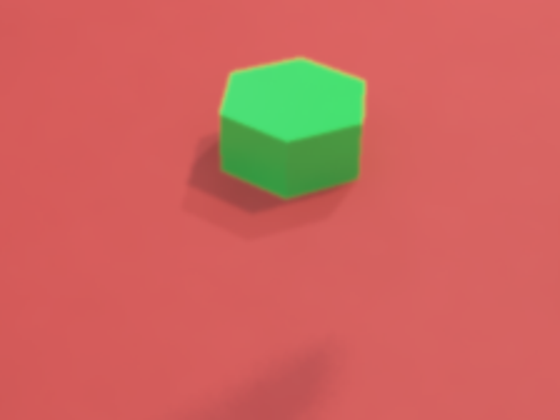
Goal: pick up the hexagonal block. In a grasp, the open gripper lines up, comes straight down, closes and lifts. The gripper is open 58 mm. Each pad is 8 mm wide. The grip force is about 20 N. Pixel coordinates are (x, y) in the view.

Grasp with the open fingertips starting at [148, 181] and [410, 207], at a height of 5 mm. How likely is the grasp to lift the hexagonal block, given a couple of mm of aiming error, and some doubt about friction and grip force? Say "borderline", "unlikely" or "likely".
unlikely
